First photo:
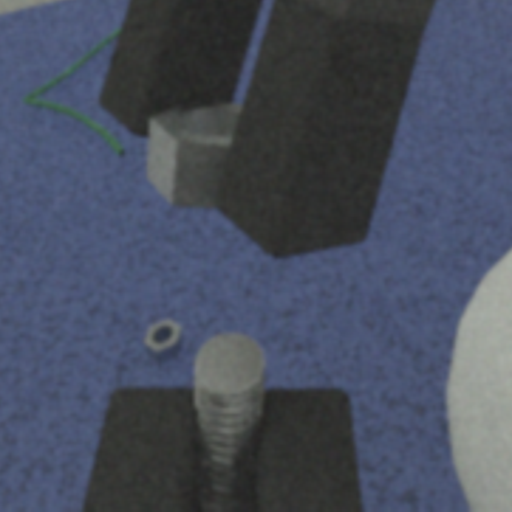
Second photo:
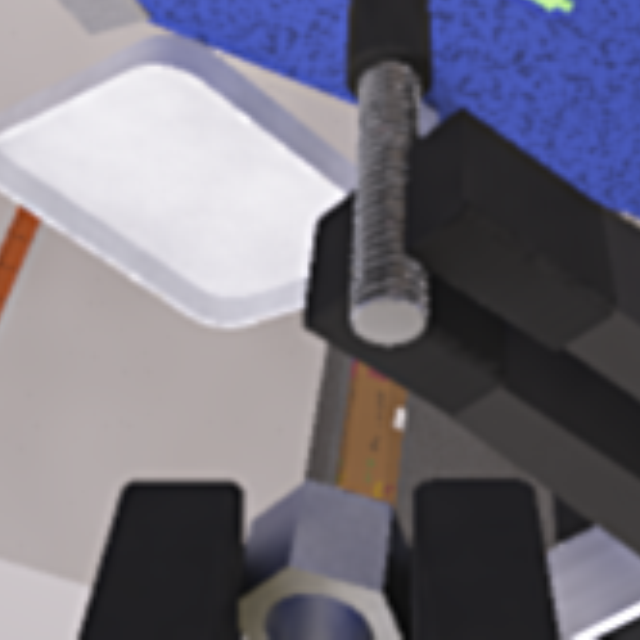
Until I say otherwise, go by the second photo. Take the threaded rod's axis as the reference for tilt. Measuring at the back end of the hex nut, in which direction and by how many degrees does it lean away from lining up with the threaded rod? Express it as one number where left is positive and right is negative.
+8°

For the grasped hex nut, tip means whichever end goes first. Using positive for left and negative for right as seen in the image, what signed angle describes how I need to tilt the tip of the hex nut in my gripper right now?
8°

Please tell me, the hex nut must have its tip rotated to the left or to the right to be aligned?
To the left.

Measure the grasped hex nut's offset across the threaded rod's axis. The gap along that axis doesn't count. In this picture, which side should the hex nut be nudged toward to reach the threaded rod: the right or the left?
It should be nudged toward the right.

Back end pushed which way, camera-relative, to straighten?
Away from the camera.

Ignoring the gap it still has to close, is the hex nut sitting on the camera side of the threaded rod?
Yes

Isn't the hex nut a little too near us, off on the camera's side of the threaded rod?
Yes
